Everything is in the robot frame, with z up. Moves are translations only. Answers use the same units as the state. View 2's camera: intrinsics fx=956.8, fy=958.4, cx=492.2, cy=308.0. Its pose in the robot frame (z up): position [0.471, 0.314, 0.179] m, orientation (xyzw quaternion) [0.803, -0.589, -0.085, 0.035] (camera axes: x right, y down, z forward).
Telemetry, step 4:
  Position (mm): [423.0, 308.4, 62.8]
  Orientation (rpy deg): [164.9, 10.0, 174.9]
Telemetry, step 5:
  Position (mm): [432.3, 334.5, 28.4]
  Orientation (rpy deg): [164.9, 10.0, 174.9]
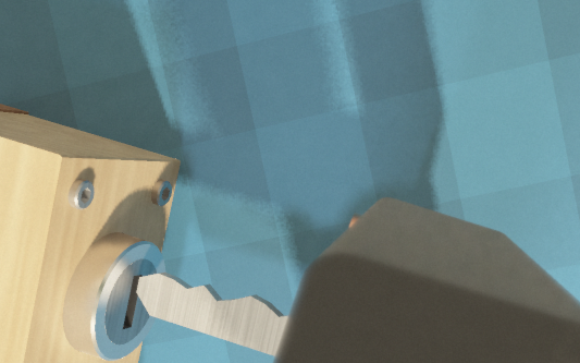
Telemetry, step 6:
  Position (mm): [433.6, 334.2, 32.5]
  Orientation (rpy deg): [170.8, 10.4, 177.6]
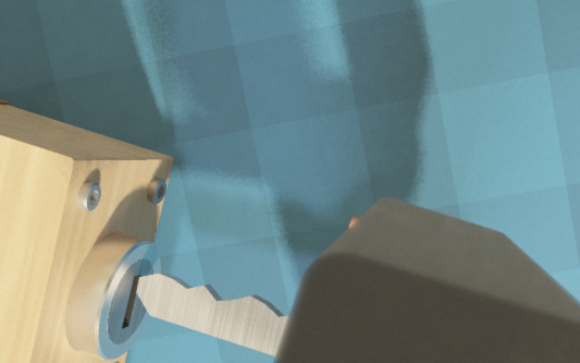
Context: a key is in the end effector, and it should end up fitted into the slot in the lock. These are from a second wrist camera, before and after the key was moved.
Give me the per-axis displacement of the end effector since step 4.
[10.6, 25.8, -30.3]
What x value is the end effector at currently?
433.6
